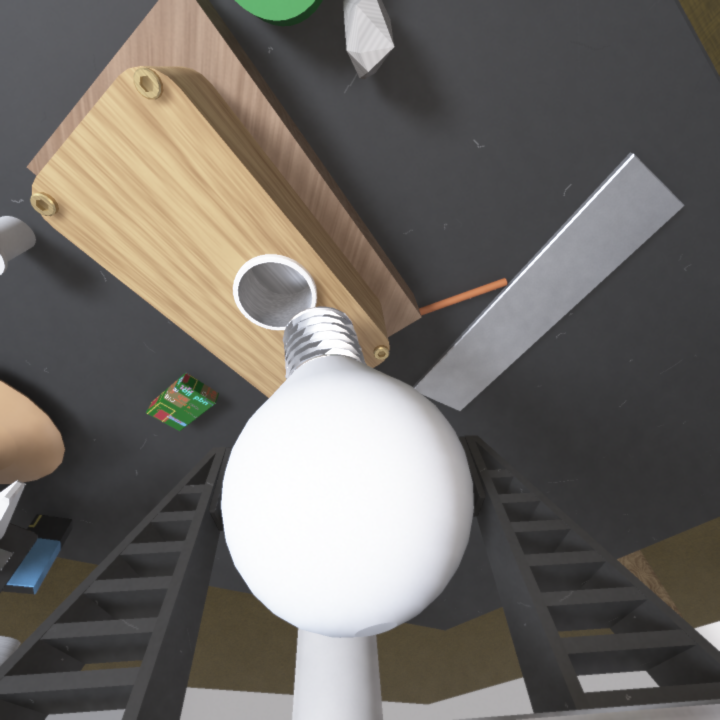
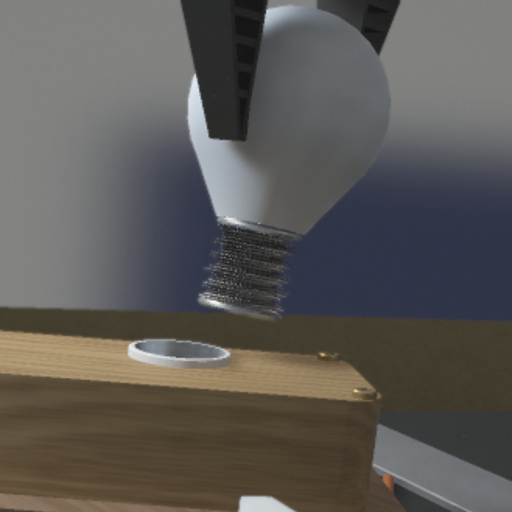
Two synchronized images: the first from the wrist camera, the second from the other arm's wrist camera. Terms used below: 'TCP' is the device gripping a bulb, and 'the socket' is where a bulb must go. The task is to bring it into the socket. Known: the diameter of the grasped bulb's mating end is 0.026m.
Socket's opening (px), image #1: [275, 296]
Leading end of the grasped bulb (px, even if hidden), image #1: [319, 334]
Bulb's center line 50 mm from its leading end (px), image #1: [342, 454]
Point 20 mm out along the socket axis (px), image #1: [267, 327]
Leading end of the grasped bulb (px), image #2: [239, 312]
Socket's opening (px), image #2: [179, 349]
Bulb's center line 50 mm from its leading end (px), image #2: [279, 142]
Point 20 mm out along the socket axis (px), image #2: [186, 280]
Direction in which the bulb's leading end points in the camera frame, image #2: [-0.22, 0.97, 0.13]
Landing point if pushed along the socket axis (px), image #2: [235, 349]
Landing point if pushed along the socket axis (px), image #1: [320, 318]

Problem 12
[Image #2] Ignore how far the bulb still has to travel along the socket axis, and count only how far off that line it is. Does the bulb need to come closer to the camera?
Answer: Yes.

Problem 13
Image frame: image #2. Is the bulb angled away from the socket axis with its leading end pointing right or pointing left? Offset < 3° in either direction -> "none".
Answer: Left

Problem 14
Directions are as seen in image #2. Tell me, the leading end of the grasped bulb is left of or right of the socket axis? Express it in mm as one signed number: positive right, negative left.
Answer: 16

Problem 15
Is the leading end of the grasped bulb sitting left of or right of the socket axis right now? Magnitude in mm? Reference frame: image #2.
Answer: Right, 16 mm

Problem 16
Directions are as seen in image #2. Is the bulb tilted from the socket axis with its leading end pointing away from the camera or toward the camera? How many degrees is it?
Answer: Toward, 5°

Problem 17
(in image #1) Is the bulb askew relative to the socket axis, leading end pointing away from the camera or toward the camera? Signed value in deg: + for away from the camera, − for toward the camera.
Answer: -2
